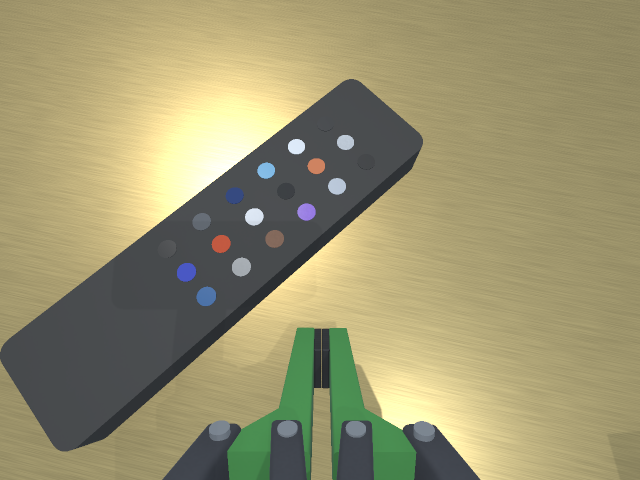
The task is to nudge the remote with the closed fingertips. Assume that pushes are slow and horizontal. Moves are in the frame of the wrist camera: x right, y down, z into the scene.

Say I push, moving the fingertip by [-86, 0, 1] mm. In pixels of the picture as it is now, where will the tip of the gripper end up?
[81, 344]

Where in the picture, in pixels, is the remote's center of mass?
[234, 244]

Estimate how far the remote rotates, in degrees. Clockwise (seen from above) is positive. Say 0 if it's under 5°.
20

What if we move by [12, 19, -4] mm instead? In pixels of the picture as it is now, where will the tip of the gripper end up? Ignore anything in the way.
[357, 403]

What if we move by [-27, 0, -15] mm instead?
[237, 358]
